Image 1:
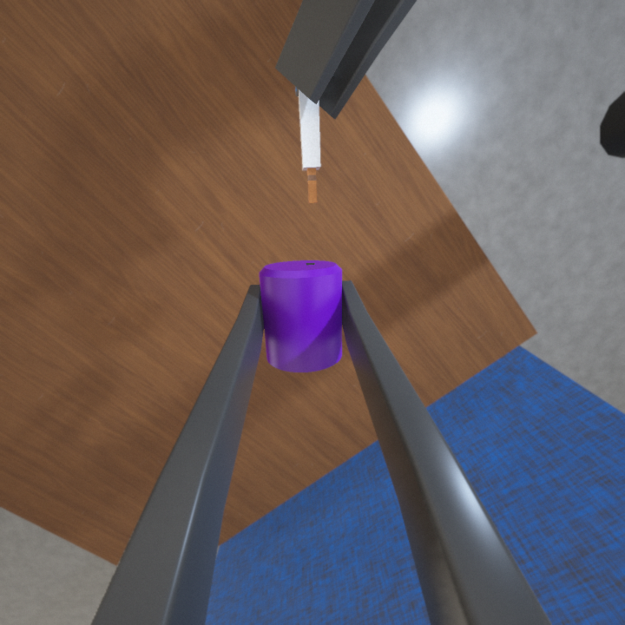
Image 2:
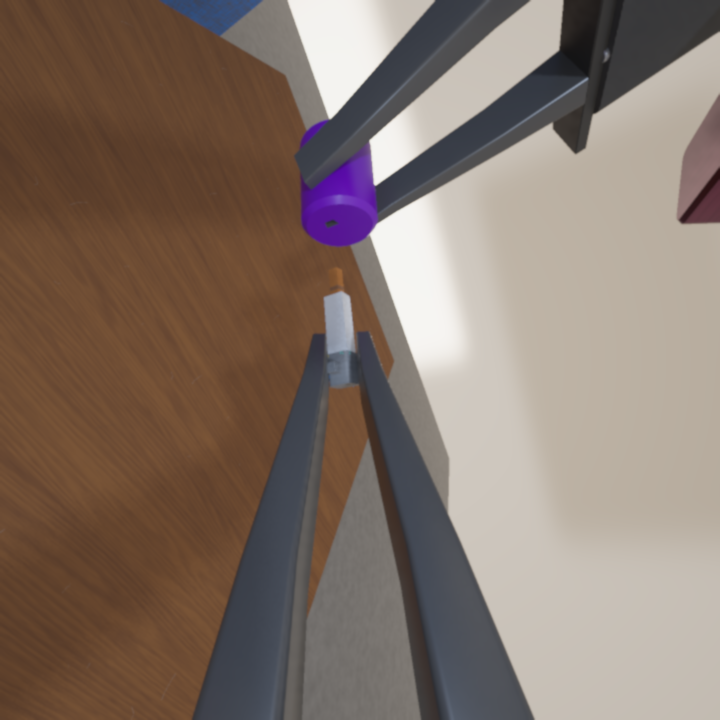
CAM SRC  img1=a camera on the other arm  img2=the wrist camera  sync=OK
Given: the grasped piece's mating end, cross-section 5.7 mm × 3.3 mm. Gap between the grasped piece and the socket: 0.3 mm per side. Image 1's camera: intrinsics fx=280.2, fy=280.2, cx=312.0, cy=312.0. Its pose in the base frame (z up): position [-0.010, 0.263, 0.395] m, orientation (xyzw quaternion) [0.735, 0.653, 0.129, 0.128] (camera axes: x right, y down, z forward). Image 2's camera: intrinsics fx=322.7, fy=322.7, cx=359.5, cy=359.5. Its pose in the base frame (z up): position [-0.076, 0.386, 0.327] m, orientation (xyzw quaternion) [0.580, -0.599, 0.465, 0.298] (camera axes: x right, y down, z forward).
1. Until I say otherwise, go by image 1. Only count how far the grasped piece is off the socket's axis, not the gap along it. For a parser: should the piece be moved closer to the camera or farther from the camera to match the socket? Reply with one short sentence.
It should be moved farther from the camera.

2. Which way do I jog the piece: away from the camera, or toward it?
away

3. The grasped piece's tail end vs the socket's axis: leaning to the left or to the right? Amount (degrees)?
left, 1°

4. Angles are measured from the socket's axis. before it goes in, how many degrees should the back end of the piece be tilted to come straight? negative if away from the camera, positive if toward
-2°
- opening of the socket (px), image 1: (310, 263)
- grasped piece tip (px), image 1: (312, 203)
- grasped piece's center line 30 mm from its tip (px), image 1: (309, 118)
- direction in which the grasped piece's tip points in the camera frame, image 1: [0.05, 0.94, 0.33]
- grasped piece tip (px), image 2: (334, 270)
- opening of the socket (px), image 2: (331, 223)
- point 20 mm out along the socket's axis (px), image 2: (332, 262)
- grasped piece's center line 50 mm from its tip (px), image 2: (344, 381)
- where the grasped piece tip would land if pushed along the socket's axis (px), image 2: (332, 220)
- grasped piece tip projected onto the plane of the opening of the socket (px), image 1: (314, 264)

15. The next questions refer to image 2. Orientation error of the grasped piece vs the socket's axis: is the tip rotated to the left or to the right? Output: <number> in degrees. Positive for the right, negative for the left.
-2

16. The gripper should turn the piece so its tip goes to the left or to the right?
So the tip goes to the right.
